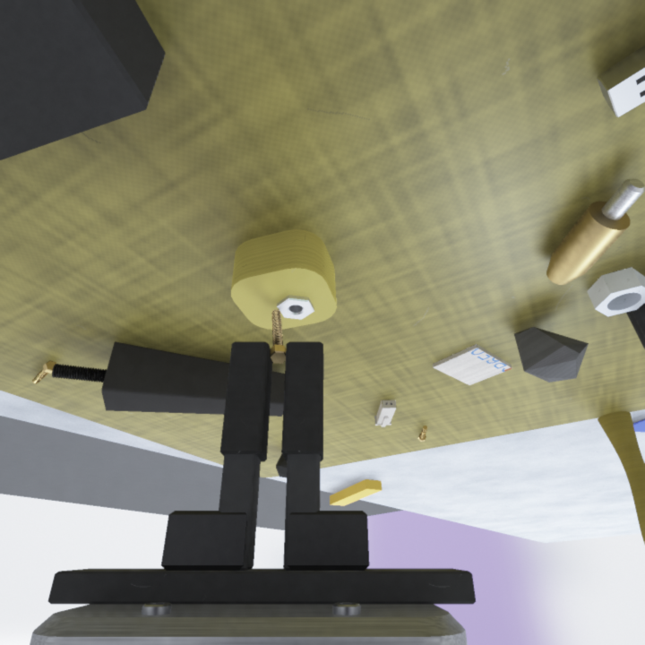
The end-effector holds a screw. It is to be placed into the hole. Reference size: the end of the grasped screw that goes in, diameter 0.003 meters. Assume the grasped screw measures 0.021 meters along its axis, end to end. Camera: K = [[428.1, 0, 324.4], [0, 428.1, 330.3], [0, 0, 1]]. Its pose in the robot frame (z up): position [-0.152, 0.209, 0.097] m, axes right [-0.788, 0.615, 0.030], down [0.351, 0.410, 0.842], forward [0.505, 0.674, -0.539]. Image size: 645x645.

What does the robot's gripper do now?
Swing the screw's back end 3.6 deg left and 17.9 deg to the far side, pivoting on its tip. Shift the screw 6.2 mm right and 1.0 mm to the near side. Then guide it straight in.
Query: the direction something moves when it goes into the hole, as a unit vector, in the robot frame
[0.00, 0.00, -1.00]
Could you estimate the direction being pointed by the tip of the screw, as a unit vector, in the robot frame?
[0.26, 0.18, -0.95]
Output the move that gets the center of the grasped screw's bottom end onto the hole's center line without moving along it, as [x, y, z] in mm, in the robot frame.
[-5.2, 3.4, 0.0]
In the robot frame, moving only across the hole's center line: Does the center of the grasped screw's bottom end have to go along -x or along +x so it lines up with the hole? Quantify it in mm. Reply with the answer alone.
-x, 5.2 mm
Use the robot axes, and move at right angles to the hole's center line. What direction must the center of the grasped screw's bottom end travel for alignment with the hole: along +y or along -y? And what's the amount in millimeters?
+y, 3.4 mm
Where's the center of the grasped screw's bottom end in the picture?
[276, 312]
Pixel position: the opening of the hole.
[295, 310]
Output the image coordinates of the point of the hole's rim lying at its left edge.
[288, 309]
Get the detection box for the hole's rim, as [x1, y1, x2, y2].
[288, 305, 302, 313]
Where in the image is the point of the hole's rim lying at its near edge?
[295, 305]
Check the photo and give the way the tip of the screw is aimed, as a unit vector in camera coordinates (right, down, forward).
[-0.12, -0.64, 0.76]
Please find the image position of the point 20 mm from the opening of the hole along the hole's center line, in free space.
[295, 365]
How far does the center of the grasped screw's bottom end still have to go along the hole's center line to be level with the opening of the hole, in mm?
0.6 mm
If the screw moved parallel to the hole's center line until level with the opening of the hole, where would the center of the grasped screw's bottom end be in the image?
[276, 311]
